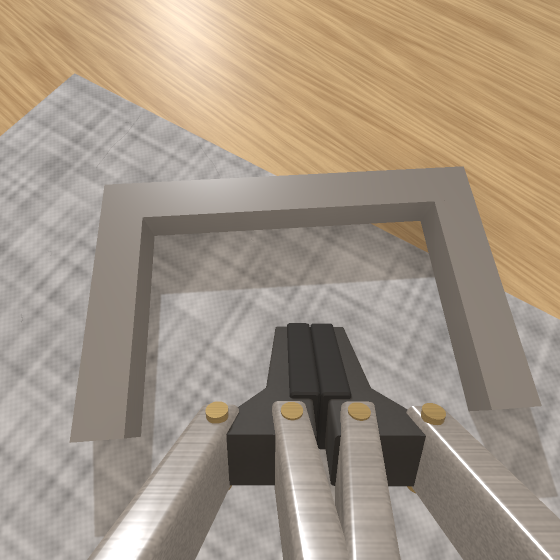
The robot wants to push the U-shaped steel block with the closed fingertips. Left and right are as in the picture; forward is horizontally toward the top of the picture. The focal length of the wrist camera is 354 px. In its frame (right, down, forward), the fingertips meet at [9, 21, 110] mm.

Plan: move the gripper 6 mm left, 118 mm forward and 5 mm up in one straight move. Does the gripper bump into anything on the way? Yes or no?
Yes

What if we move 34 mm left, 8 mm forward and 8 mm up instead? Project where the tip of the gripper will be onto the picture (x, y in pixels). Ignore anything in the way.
[197, 313]
